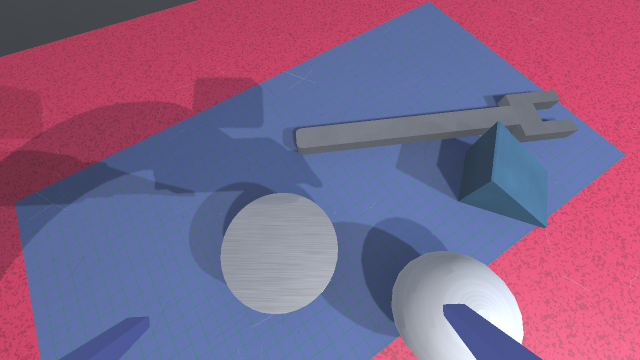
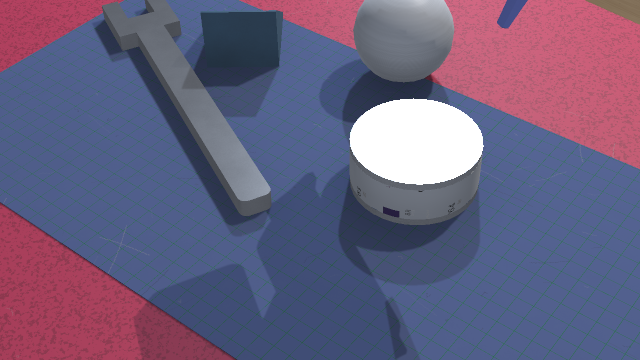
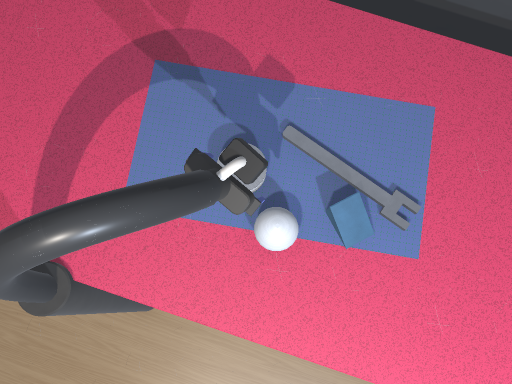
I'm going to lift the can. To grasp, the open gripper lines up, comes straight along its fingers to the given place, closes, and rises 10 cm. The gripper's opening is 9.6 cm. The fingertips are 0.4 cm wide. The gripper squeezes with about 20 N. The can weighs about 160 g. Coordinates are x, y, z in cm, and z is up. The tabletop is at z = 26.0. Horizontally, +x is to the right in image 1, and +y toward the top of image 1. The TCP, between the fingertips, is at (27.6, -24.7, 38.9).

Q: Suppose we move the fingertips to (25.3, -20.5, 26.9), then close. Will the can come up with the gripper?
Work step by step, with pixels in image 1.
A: Open fingertips: (228, 244) and (343, 239)
Their height above the table: 0.9 cm
Way in: clear.
The fingers overlap it by 3.0 cm from their tips.
Width at the pads: 8.4 cm
Once gripped, the pads press on it head-on.
Weight: about 160 g
Center of mass: (283, 250)
The pads can hold that.
Answer: Yes

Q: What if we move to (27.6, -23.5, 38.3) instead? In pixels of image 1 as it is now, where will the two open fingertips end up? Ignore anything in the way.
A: (168, 282) and (431, 271)
